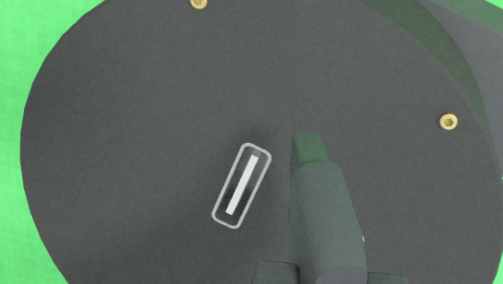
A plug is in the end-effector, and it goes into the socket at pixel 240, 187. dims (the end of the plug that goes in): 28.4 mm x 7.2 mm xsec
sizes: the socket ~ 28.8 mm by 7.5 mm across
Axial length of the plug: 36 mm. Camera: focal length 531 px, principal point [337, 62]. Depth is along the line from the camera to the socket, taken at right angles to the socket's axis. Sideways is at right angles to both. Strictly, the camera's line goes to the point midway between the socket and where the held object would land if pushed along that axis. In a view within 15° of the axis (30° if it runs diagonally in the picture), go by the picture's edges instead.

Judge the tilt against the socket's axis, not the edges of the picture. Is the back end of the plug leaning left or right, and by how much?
Right, 24°

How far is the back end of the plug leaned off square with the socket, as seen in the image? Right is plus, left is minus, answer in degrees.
24°

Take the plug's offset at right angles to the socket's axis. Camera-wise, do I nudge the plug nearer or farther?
farther

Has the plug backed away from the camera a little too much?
No

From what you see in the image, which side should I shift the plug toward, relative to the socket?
The left

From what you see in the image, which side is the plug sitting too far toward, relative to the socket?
The right

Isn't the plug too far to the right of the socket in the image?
Yes

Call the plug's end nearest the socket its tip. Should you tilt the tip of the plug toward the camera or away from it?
away

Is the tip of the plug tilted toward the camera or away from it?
toward

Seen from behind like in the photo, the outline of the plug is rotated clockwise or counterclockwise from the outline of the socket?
counterclockwise

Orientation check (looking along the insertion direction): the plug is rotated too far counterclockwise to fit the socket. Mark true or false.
True

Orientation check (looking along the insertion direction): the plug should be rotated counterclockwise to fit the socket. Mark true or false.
False
